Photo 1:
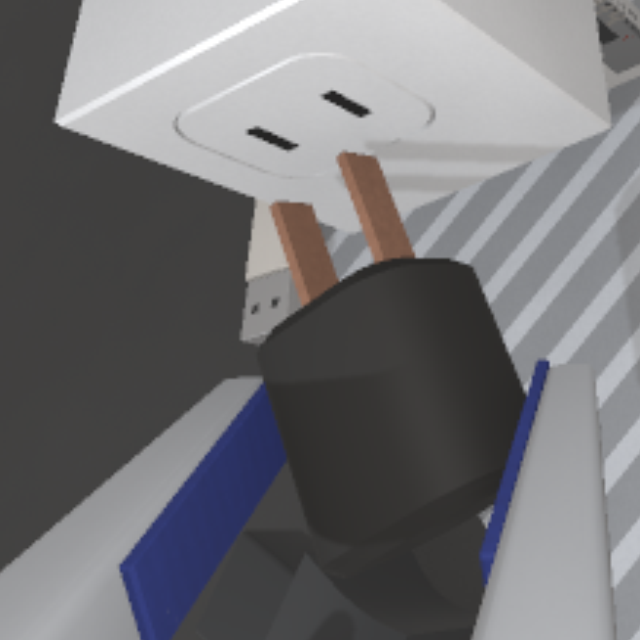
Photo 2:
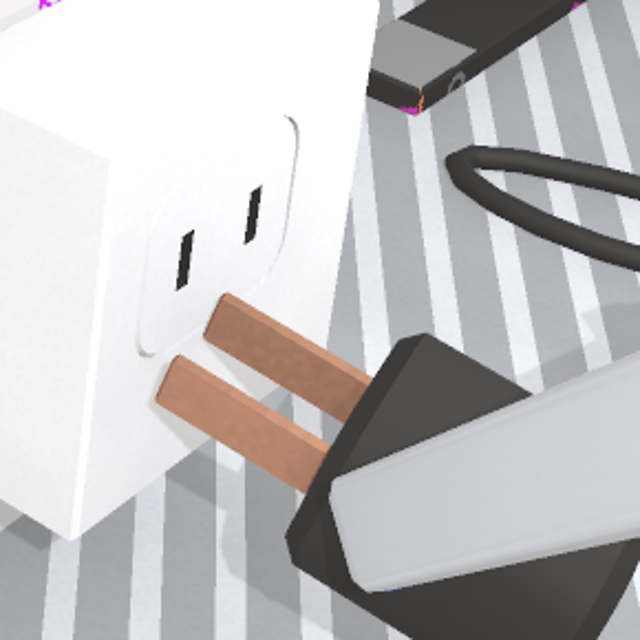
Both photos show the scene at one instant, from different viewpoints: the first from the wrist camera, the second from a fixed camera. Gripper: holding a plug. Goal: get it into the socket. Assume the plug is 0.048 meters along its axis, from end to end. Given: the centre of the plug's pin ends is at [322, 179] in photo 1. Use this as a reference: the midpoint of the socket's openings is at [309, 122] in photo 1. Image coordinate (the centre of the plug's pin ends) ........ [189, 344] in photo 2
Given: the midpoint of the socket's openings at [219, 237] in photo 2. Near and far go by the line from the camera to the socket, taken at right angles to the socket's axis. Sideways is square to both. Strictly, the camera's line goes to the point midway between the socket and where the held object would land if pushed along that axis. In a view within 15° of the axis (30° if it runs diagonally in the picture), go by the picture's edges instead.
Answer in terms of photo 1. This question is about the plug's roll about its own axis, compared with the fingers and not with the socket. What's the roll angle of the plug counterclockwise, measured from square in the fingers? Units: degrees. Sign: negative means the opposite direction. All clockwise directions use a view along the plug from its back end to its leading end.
22

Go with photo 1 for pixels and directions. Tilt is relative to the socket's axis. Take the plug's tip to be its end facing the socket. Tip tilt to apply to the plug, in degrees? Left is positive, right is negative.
-19°

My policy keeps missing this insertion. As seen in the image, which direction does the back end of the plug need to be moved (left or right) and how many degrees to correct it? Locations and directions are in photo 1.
Left, 19 degrees

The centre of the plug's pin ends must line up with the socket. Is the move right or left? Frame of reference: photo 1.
left

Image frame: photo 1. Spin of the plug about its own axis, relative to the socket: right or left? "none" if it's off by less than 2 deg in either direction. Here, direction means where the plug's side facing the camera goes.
none

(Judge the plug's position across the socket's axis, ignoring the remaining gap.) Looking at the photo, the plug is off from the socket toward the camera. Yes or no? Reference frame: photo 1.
No

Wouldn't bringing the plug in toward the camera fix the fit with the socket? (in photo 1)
Yes

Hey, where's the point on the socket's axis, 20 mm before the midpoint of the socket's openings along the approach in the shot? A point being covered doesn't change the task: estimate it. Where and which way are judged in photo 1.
[300, 269]

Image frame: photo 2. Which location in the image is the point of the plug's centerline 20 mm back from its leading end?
[358, 446]

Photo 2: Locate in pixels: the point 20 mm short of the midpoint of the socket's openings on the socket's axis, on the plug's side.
[382, 317]

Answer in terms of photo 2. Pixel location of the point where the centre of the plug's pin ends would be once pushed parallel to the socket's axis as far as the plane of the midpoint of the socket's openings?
[171, 335]

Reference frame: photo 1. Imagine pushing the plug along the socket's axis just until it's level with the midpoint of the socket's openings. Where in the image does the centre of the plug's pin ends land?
[323, 165]
